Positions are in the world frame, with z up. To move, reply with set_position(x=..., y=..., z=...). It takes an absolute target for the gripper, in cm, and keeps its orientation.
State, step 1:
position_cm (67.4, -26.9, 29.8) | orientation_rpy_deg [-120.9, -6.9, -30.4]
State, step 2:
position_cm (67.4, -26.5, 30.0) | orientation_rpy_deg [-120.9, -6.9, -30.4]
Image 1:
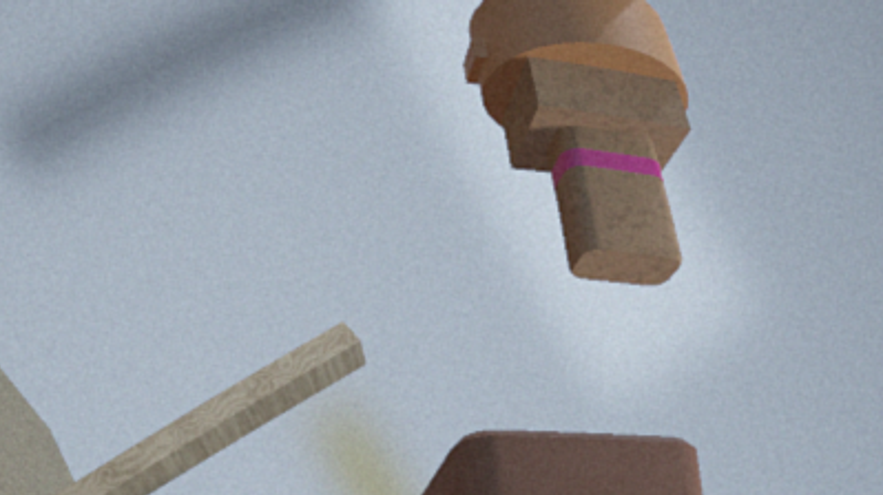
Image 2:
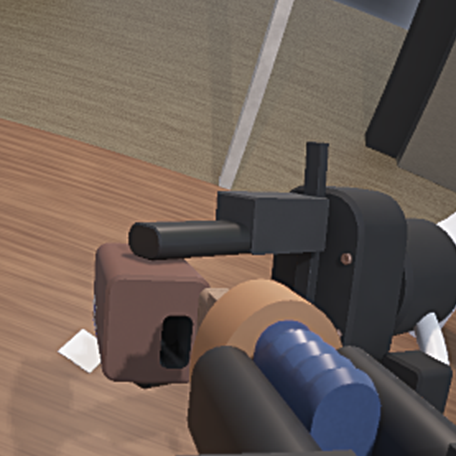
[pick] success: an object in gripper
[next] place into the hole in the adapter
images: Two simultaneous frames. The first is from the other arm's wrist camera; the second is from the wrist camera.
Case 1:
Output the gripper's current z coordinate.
30.0 cm
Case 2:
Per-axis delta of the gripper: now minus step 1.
(0.0, 0.4, 0.2)
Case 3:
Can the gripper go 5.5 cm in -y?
set_position(x=67.4, y=-32.0, z=30.0)
